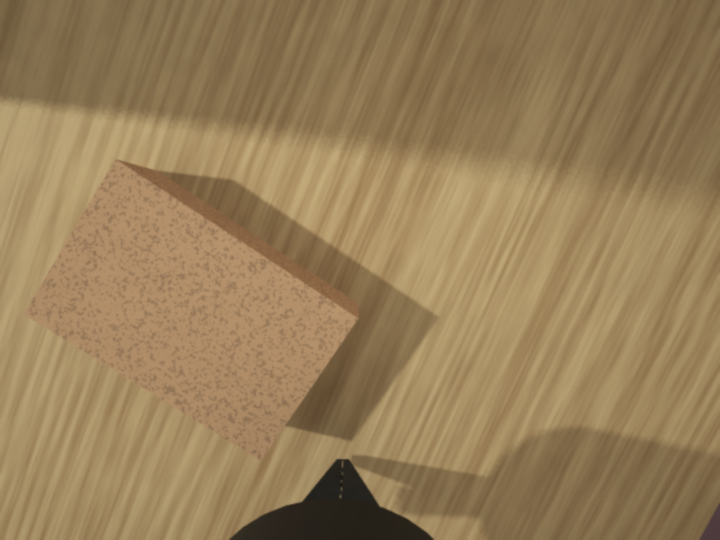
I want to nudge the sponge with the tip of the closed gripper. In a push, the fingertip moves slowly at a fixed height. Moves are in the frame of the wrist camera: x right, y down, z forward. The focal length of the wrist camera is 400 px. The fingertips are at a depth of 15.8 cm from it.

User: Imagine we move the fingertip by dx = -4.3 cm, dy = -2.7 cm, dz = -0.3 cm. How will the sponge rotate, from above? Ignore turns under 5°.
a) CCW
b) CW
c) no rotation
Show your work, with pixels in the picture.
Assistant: The push goes from (342, 463) to (231, 396).
In the picture, it goes mostly left.
The center of mass is at (206, 308). Projected to the push's height, it's at (214, 303).
The push's line passes below the center of mass.
Pushing left, below the center of mass, turns it clockwise.
Answer: b
